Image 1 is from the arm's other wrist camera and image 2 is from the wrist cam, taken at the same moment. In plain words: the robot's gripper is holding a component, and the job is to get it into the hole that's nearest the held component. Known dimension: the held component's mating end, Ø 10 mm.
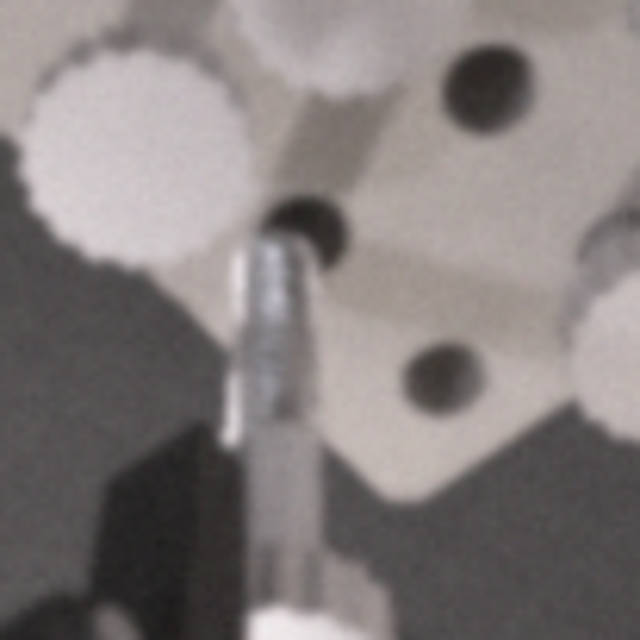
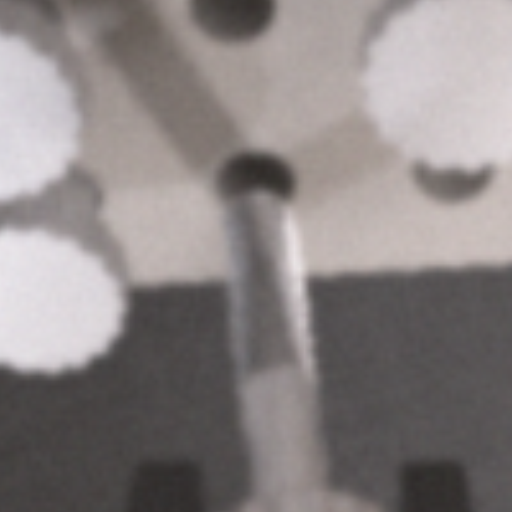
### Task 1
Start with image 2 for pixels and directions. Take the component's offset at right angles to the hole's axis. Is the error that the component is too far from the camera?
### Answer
Yes
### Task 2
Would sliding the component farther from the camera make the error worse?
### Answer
Yes
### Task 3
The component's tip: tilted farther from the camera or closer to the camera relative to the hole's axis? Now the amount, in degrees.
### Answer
8 degrees closer
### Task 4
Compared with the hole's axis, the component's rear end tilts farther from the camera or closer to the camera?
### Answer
farther
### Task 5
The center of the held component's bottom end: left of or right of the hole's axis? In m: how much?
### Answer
0.0004 m right
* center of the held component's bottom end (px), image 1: (277, 263)
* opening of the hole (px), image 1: (304, 236)
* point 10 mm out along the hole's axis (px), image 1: (308, 276)
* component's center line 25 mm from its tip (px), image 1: (274, 408)
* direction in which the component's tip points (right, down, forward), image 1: [0.04, -0.69, 0.73]
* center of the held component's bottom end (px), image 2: (256, 215)
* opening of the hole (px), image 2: (256, 183)
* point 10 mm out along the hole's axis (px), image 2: (252, 225)
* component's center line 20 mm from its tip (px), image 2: (268, 321)
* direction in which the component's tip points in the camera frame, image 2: [-0.11, -0.69, 0.71]
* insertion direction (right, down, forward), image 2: [0.01, -0.58, 0.81]
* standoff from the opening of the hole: 0.0019 m
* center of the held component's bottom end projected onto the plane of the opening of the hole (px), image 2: (257, 207)
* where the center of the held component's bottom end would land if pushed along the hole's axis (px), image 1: (276, 255)
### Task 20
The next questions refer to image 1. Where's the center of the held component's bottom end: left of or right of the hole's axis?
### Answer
left
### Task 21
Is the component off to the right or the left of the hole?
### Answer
It's off to the left.
